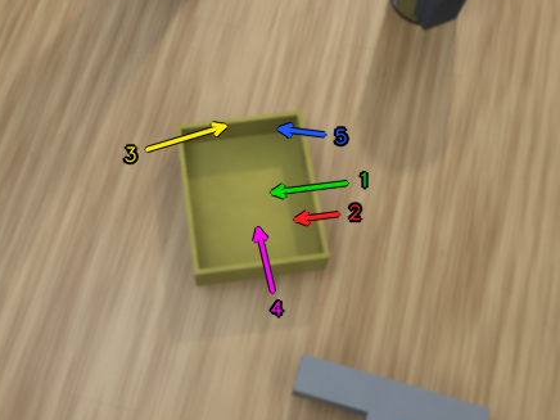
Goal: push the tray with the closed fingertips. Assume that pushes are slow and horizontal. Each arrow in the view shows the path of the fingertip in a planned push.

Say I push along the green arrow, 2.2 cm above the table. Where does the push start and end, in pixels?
From (346, 183) to (273, 192)

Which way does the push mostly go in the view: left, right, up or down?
left

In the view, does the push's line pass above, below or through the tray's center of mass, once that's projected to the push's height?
Through it

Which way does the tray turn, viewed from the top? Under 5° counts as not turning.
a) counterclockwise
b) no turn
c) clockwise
b
